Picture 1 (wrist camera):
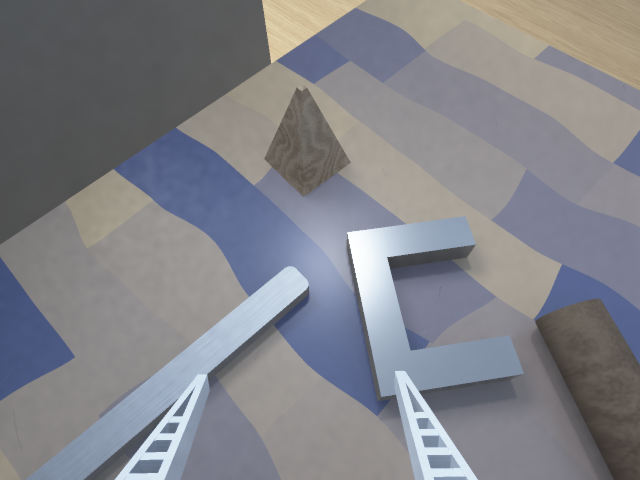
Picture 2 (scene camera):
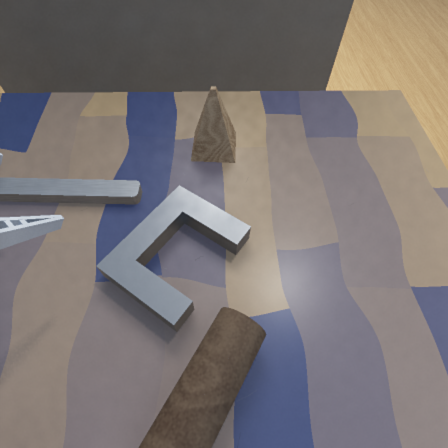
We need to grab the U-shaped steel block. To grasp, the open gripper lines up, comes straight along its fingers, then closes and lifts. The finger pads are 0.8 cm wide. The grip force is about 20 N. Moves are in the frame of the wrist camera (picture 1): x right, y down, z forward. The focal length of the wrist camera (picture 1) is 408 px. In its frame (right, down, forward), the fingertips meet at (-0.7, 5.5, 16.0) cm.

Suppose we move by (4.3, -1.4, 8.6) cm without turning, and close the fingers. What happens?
It's held firmly, and lifts cleanly.

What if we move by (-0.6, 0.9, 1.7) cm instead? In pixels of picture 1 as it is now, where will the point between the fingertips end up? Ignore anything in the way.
(289, 387)

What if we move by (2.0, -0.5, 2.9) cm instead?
(348, 349)

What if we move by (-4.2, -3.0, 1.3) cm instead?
(204, 300)

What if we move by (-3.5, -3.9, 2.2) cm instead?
(225, 274)

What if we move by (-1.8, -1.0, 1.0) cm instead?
(260, 347)

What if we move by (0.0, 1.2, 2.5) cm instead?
(303, 387)

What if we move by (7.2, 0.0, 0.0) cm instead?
(484, 380)

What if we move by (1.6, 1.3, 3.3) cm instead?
(338, 383)
